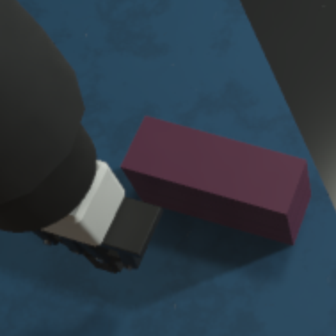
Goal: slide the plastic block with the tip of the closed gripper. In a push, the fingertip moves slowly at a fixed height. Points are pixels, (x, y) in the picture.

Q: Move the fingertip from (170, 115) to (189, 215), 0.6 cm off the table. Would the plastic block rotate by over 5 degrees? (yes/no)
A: yes
